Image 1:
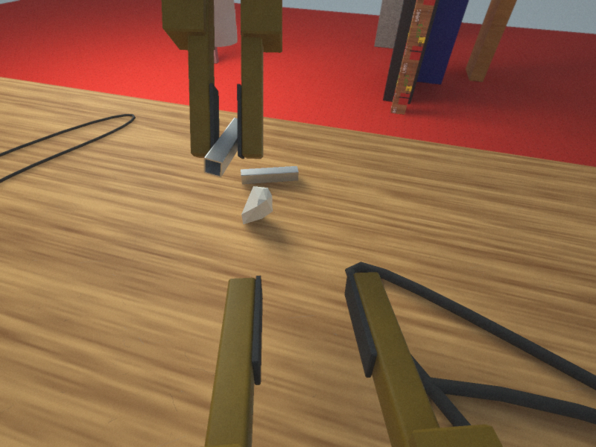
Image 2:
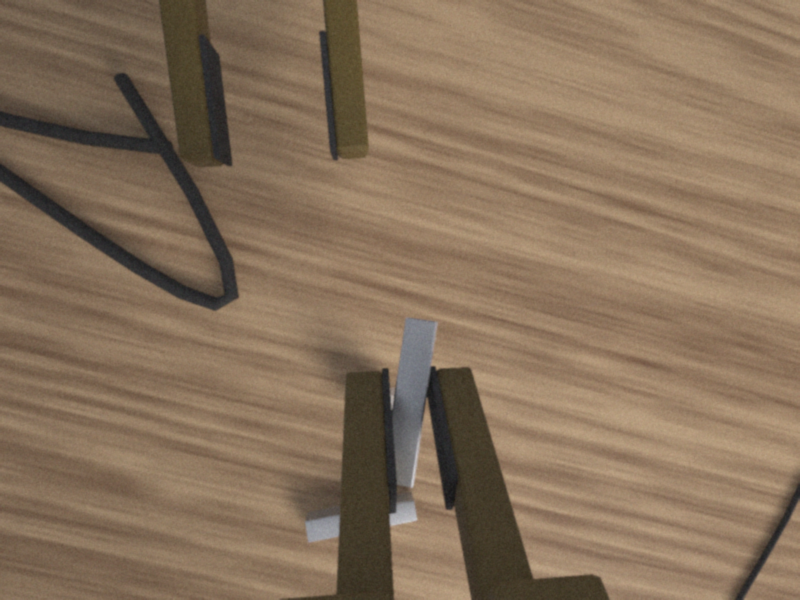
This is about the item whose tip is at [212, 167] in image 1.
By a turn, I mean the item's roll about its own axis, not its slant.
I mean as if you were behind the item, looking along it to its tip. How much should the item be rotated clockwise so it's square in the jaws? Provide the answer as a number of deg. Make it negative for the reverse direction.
11

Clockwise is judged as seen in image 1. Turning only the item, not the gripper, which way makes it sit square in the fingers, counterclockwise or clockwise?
Counterclockwise
